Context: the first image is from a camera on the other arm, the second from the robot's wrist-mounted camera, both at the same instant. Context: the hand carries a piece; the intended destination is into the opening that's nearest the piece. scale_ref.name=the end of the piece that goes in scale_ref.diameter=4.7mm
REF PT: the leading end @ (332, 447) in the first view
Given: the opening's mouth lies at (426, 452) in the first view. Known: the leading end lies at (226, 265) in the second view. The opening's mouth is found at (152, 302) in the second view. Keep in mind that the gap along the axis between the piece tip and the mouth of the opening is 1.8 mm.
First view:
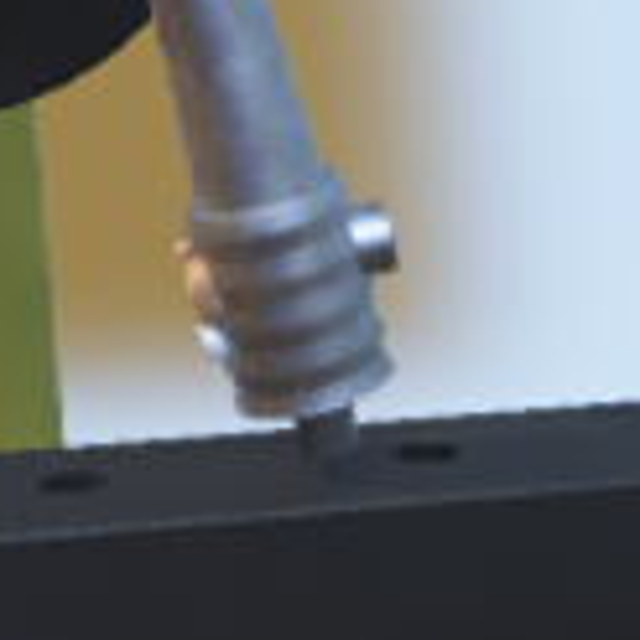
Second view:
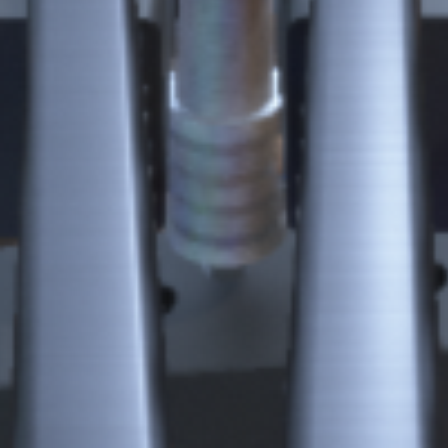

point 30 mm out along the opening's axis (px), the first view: (418, 67)
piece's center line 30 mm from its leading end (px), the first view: (226, 69)
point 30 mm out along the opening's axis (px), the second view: (71, 51)
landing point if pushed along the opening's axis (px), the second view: (230, 280)
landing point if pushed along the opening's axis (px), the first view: (333, 470)
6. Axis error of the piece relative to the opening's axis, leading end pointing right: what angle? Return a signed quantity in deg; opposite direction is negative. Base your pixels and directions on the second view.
-12.8
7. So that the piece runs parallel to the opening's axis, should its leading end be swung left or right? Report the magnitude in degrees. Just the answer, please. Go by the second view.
right, 12.8°
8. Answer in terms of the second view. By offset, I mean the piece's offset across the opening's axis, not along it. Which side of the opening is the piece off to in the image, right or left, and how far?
Right, 8 mm
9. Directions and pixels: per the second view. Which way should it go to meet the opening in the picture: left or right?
Left
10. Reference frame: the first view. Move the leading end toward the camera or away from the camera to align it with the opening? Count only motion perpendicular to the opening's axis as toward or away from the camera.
away
